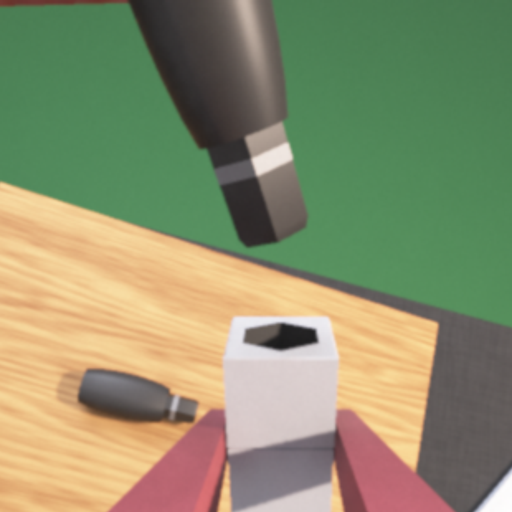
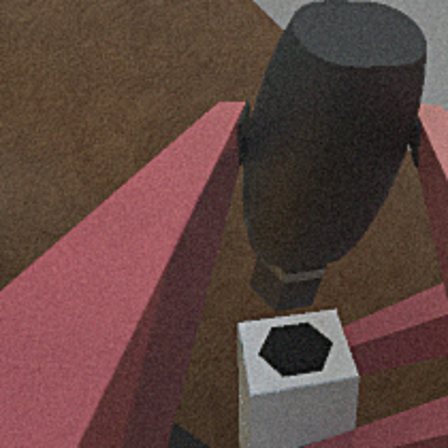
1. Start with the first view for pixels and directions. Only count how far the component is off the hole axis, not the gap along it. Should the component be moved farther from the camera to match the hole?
No

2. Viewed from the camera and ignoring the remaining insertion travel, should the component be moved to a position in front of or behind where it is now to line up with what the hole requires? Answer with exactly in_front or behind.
in_front

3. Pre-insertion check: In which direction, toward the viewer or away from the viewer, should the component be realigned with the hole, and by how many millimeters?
Toward the viewer, 4.3 mm

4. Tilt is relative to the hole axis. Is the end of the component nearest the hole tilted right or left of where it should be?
right

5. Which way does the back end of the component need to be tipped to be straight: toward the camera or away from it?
The back end needs to be tipped away from the camera.

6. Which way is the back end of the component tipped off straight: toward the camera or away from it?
The back end is tipped toward the camera.

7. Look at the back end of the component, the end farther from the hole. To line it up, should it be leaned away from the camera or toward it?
Away

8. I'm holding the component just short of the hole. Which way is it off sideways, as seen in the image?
Left.

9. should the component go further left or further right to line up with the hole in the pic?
further right

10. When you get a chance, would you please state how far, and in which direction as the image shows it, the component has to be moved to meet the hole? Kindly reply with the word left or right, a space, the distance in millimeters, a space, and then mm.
right 1.5 mm
